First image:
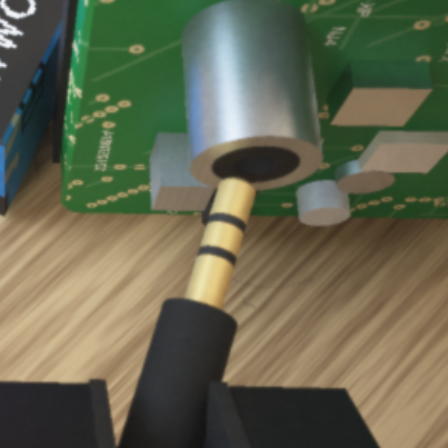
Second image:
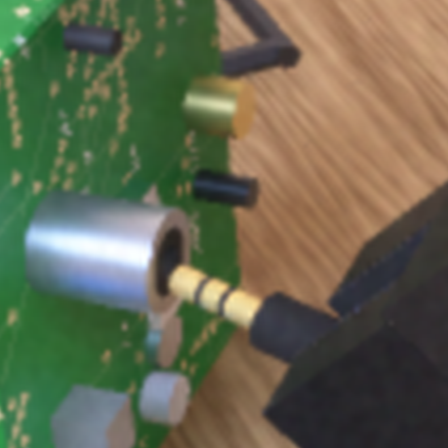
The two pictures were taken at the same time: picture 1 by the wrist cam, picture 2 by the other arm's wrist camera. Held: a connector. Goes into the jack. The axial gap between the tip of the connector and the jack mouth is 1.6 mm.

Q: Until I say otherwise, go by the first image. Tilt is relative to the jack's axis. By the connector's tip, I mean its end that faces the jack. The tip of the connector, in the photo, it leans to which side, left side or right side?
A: right

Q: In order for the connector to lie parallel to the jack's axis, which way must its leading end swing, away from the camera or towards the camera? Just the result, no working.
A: Towards

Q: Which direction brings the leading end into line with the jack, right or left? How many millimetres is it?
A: Right, 1.7 mm

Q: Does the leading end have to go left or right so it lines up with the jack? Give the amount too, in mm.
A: Right, 1.7 mm

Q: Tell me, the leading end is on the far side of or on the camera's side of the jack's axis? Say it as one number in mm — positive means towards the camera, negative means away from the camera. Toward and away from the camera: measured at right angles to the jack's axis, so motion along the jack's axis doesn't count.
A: -0.6
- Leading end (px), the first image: (238, 184)
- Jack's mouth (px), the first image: (255, 165)
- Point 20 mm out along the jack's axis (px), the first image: (274, 370)
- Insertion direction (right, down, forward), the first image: [0.02, -0.92, 0.40]
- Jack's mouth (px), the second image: (169, 261)
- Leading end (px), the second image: (177, 278)
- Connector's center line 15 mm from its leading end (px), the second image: (276, 324)
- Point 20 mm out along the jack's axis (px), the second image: (332, 290)
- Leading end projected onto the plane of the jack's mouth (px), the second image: (164, 276)
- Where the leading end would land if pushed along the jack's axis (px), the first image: (237, 169)

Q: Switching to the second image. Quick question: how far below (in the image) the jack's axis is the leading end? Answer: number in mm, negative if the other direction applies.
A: +1.7

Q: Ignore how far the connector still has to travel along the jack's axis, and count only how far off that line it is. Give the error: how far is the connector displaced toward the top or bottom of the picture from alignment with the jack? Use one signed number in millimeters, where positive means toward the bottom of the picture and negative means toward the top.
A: +1.7 mm
